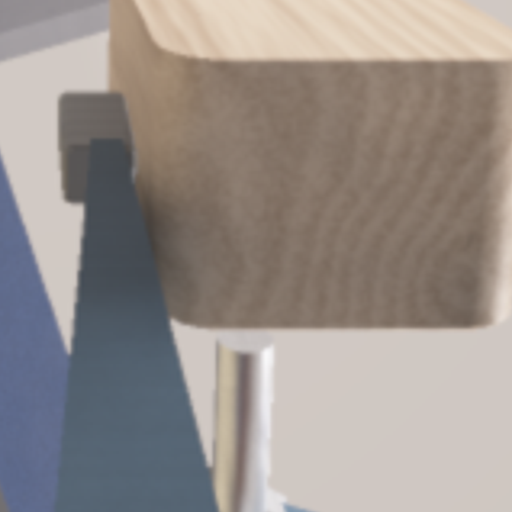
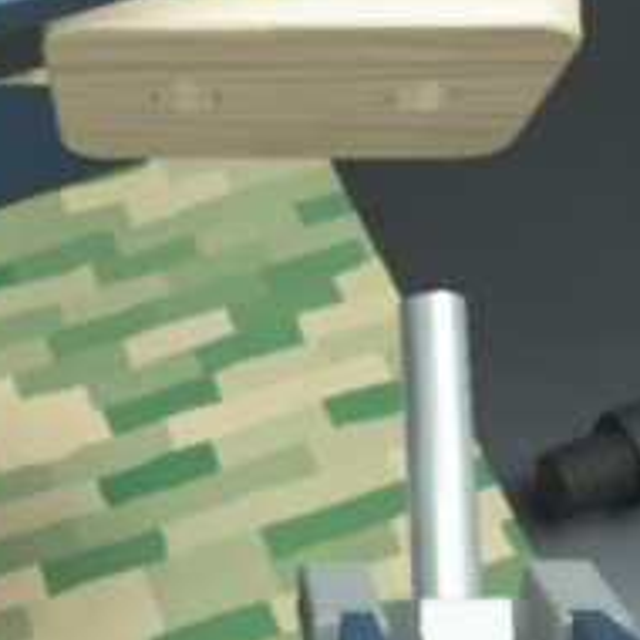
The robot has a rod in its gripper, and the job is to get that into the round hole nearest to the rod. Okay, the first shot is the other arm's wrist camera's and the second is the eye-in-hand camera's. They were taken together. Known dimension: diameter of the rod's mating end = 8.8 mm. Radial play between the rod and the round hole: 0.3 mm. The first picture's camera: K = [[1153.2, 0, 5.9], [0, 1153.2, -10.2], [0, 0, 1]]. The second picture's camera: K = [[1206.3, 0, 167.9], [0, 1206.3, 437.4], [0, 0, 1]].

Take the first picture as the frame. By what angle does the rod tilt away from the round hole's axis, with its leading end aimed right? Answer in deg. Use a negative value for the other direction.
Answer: -0.6
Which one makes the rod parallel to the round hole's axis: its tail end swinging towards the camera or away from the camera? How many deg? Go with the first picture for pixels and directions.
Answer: towards, 0.5 degrees
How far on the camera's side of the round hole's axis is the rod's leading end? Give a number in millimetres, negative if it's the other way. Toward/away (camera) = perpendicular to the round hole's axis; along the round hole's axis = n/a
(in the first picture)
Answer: 0.1
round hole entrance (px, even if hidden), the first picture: (255, 161)
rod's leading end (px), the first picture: (245, 338)
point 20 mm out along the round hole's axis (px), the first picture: (249, 283)
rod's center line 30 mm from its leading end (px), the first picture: (238, 505)
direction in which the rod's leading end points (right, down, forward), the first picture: [-0.01, -0.97, -0.23]
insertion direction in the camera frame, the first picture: [0.00, -0.98, -0.22]
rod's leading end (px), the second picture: (431, 303)
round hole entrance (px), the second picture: (422, 96)
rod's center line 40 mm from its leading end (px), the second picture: (448, 606)
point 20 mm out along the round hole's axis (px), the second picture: (428, 236)
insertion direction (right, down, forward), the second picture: [-0.01, -0.99, 0.17]
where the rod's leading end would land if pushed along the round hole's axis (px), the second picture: (421, 97)
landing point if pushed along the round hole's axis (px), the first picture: (254, 161)
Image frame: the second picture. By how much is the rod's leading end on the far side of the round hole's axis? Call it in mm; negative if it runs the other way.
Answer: 0.2
